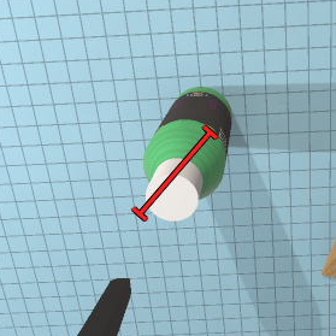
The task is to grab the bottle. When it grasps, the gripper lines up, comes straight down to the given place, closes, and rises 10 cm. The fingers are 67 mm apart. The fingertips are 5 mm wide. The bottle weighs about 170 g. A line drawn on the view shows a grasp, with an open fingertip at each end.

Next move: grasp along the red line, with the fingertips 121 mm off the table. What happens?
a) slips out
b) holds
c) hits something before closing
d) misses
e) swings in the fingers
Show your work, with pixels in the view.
Open fingertips: [139, 214] and [210, 132]
Way in: clear.
The fingers overlap it by 20 mm from their tips.
Width at the pads: 27 mm
Once gripped, the pads press on it head-on.
Weight: about 170 g
Center of mass: [192, 143], 4 mm horizontally from the middle of where it's gripped
The pads can hold that.
Answer: b
